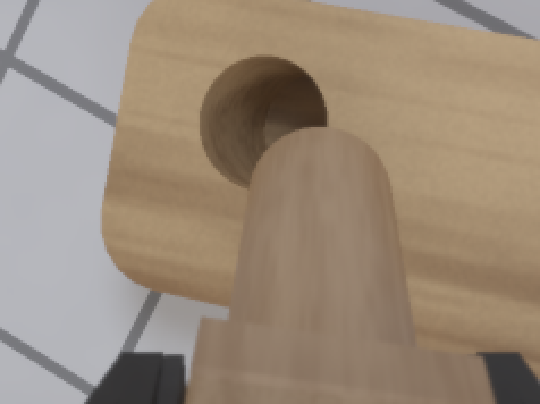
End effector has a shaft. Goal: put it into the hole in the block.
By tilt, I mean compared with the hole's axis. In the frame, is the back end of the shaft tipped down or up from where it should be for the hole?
down

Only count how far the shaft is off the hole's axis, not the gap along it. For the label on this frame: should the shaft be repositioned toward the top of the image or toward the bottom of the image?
Top

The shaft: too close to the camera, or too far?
Too close

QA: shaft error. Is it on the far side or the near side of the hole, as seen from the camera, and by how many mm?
Near side, 11.3 mm

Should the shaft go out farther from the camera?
Yes

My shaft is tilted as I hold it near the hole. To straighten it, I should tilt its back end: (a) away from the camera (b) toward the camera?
a
